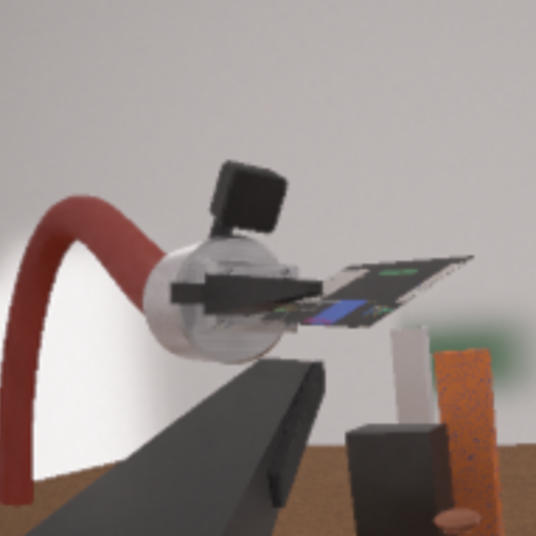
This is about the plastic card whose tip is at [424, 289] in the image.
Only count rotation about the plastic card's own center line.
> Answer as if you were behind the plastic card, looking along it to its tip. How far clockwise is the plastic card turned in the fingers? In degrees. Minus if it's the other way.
30.0
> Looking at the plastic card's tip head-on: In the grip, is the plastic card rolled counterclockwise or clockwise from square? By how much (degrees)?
30.0° counterclockwise
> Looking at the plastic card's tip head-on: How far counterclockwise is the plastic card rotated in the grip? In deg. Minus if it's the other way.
30.0
